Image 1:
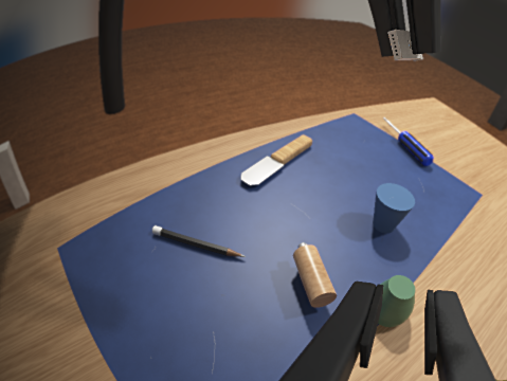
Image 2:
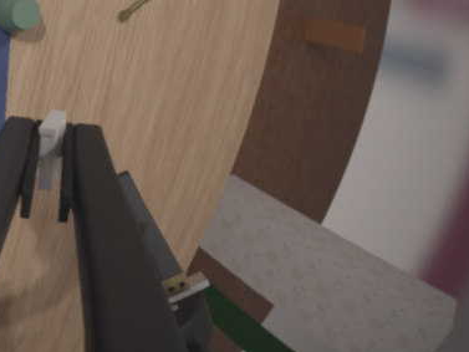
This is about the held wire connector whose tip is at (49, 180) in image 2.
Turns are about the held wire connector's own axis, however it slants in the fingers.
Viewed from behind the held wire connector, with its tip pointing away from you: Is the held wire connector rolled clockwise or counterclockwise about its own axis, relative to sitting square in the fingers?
Clockwise
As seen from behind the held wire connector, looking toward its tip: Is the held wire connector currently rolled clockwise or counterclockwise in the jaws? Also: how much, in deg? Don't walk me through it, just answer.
Clockwise, 10 degrees
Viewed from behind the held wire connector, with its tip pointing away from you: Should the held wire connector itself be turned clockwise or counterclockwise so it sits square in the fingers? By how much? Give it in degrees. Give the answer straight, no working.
Counterclockwise, 10 degrees
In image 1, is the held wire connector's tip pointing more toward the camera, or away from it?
Toward
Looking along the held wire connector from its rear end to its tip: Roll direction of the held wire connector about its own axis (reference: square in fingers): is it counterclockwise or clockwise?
Clockwise
